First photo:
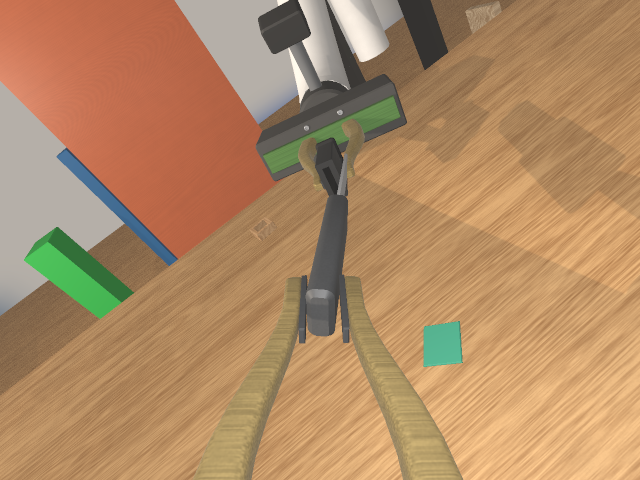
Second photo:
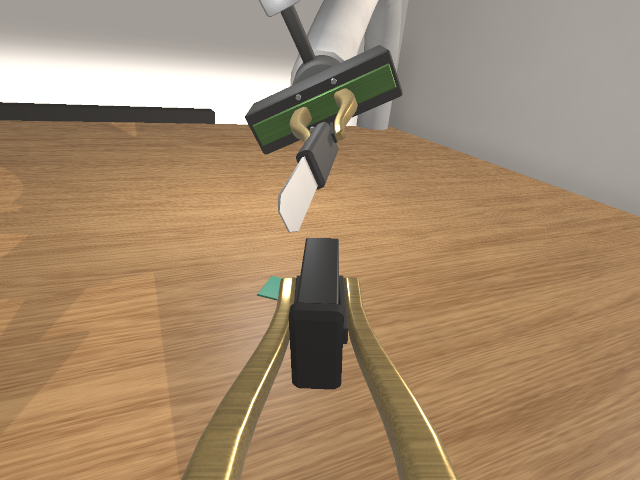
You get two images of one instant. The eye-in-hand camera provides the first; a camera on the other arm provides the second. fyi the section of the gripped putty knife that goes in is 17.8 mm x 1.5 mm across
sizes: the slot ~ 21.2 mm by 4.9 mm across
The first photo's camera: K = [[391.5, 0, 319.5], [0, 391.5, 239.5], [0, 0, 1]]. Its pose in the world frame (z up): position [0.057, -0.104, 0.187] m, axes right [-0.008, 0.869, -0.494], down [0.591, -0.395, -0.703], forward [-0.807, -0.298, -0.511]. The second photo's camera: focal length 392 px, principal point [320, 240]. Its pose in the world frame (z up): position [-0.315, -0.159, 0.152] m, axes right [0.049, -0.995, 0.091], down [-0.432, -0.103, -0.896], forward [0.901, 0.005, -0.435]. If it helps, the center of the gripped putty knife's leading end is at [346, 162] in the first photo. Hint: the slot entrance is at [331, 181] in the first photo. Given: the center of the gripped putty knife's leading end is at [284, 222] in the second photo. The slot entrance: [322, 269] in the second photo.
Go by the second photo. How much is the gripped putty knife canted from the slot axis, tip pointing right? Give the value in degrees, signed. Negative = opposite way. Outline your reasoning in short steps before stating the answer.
Tip at [284, 222]
50 mm back along its center line: [306, 179]
If it were straight, that would be at [296, 177]
The difference has a component of 10.2 px right
At about 1.93 px/mm, that's 10.2 / 1.93 = 5.3 mm
Its tail end leans asin(5.3 / 50) = 6° that way, so its tip points left
Final answer: -6

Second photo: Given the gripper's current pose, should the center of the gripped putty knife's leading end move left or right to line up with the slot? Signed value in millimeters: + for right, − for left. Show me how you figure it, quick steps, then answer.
Tip at [284, 222], slot at [322, 269]
Gap along the axis ≈ 13.9 mm
Pushed straight in, it lands at [279, 239]
Its miss has a component of 47.2 px left
Scale that way ≈ 2.59 px/mm
Offset = 47.2 / 2.59 = 18.2 mm
Final answer: 18.2

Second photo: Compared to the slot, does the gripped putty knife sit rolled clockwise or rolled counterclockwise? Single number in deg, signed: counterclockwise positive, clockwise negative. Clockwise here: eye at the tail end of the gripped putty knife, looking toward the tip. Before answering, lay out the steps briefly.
Across its tip, its midline runs from [278, 211] to [289, 232]
Matched to the slot, that would run from [283, 210] to [284, 232]
So it's rolled about 23° clockwise
Final answer: -23

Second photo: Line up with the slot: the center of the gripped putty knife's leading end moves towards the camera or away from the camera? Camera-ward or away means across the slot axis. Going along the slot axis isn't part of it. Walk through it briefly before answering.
The second photo: tip at [284, 222], slot at [322, 269]
The first photo: tip at [346, 162], slot at [331, 181]
Let g be the gap along the axis, d the offset away from the second photo's camera, and s the offset to the right in the second photo
s ≈ -18.2 mm
In the second photo it looks 18.3 mm out along the axis: 0.57 g - 0.82 d - 0.09 s = 18.3
In the first photo it looks -12.1 mm out along the axis: 0.4 g + 0.76 d + 0.52 s = -12.1
Solving: g = 13.8 mm, d = -10.7 mm
Final answer: away

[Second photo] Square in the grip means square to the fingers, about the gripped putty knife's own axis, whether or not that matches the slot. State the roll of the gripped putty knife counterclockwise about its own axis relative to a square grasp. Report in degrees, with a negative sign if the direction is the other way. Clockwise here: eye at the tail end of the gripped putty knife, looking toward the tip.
0

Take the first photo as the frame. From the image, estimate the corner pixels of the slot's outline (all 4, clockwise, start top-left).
[322, 169], [328, 166], [341, 192], [334, 195]

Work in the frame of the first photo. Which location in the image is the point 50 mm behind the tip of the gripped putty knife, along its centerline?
[339, 201]

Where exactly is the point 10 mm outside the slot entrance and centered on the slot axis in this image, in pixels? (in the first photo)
[331, 187]

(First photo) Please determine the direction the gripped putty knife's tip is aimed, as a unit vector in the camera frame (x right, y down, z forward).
[0.13, -0.57, 0.81]

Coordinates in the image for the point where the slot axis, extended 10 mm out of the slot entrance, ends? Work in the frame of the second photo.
[323, 256]

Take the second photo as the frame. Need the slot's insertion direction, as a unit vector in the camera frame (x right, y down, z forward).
[-0.05, 0.50, -0.86]

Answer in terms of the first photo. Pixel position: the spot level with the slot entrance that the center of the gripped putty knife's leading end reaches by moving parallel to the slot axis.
[346, 154]

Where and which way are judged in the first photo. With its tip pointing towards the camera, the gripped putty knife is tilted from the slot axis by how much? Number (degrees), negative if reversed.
3
